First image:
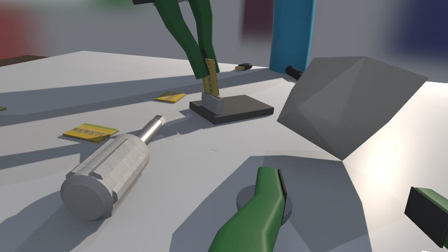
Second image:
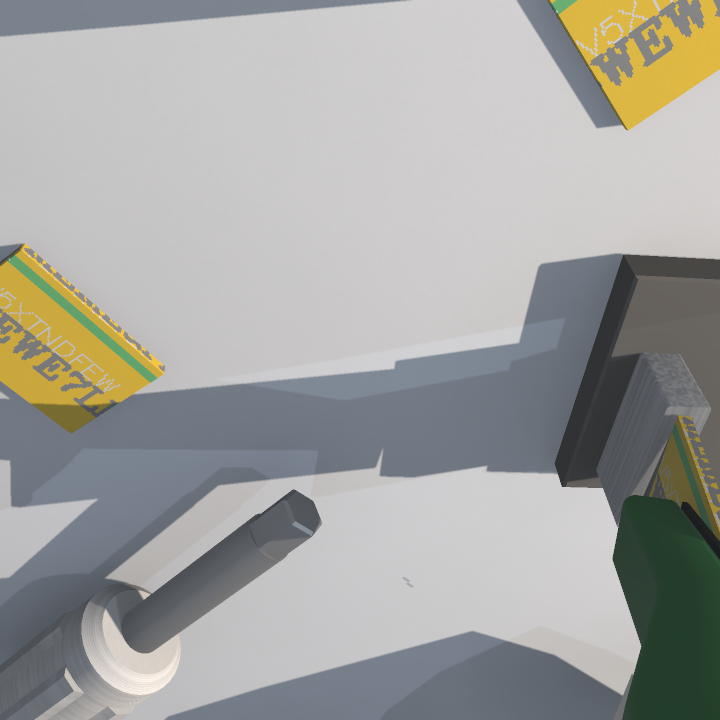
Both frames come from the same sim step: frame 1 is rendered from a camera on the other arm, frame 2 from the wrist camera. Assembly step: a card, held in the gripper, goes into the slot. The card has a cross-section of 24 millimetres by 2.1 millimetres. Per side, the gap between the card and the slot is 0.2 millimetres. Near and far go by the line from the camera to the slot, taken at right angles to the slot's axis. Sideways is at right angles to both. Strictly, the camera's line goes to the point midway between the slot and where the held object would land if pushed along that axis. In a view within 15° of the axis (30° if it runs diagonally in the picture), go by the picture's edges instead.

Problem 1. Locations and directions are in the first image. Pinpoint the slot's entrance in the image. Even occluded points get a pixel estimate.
(212, 95)
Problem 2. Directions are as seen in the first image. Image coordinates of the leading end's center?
(211, 93)
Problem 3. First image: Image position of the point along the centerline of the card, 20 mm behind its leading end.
(208, 72)
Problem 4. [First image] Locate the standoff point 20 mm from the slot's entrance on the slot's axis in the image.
(213, 73)
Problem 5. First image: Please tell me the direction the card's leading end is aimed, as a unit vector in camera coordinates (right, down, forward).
[0.13, 0.91, 0.39]
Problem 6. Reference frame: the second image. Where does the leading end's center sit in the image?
(663, 472)
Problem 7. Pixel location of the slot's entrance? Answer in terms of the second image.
(661, 471)
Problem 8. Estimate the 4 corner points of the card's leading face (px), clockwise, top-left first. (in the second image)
(677, 414), (690, 416), (650, 526), (638, 524)
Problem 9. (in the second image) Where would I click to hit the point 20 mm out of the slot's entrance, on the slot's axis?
(705, 569)
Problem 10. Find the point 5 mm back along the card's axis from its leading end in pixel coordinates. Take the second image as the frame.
(669, 493)
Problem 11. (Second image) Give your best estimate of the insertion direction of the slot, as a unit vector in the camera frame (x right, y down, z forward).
[-0.04, -0.62, 0.78]
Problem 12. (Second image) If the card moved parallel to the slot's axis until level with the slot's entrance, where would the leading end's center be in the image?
(660, 466)
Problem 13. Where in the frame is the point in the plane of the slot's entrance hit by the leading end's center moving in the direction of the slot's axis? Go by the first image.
(211, 94)
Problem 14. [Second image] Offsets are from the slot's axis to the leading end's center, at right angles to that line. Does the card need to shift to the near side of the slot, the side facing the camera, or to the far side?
far
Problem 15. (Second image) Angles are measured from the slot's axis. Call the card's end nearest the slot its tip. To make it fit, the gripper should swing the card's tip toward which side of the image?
Left
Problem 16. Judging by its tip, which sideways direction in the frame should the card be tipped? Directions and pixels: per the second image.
Left
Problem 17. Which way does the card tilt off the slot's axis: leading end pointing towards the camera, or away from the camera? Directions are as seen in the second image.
away
